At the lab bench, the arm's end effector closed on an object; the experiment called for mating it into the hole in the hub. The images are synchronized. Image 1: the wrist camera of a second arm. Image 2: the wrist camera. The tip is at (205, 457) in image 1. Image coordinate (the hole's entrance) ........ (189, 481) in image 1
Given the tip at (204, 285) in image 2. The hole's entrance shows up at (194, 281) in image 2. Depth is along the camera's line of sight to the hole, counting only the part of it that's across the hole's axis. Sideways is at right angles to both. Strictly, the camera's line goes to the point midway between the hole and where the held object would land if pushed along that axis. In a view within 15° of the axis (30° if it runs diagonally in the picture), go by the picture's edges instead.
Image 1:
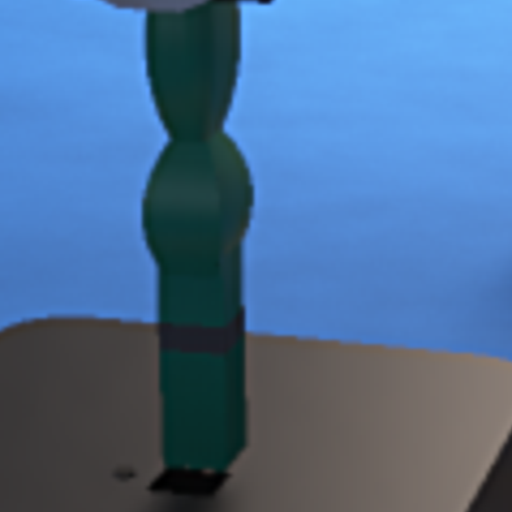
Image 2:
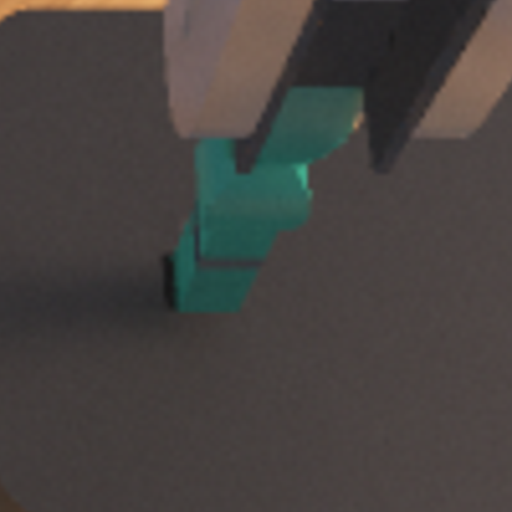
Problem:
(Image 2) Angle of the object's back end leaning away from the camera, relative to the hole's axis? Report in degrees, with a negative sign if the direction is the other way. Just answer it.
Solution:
+1
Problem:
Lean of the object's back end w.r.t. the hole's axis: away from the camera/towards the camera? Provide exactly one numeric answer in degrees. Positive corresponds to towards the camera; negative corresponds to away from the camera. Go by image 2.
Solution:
-1
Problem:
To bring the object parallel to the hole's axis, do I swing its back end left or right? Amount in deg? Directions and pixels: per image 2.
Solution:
right, 1°
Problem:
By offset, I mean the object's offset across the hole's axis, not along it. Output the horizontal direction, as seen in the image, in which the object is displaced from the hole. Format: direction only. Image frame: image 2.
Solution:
right
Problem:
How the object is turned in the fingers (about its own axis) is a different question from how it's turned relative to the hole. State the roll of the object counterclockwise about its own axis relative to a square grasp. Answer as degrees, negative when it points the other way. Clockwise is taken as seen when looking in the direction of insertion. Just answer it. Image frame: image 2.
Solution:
0
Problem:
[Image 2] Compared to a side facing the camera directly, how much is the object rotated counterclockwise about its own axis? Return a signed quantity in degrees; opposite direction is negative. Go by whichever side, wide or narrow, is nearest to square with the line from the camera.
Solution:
+27
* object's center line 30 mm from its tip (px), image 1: (196, 120)
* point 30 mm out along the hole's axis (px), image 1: (190, 146)
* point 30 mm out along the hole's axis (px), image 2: (261, 150)
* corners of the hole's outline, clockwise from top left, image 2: (161, 253), (222, 253), (227, 310), (165, 310)
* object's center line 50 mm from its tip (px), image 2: (325, 21)
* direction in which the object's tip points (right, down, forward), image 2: [0.00, 0.43, 0.90]
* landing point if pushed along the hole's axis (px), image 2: (200, 294)
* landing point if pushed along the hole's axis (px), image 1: (205, 481)
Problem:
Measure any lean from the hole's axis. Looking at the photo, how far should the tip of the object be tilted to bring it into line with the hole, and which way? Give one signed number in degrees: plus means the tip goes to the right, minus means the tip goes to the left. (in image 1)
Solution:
-2°
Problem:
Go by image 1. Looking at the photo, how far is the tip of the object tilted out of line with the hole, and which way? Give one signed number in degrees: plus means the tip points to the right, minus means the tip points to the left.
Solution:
2°
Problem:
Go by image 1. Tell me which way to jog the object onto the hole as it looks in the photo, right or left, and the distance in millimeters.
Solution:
Left, 1.4 millimeters
